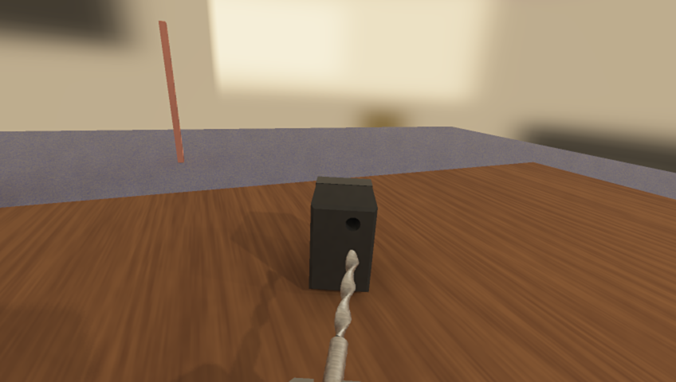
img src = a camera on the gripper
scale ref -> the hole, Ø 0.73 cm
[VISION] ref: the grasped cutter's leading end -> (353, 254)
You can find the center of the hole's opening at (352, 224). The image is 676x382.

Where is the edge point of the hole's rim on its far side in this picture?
(353, 231)
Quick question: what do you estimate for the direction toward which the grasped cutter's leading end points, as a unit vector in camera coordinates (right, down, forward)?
[0.15, -0.46, 0.88]
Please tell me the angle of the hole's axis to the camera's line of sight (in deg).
26.7°
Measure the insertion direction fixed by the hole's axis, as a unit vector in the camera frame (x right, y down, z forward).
[0.02, -0.35, 0.94]
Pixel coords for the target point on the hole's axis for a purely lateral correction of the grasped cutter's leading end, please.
(354, 243)
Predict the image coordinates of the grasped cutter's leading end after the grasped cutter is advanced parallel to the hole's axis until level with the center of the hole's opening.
(352, 234)
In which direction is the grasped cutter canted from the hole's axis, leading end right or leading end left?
Right
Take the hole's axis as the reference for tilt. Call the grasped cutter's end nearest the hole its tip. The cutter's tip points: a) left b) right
b
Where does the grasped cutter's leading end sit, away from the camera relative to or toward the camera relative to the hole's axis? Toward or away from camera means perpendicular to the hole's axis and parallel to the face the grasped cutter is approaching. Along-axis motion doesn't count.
Away
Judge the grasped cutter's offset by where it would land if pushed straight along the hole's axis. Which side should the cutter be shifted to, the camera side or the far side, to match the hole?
The camera side, 5.3 mm.
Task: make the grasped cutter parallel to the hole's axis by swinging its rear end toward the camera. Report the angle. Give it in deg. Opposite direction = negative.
6.7
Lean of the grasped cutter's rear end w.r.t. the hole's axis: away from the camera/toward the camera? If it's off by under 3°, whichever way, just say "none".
Away
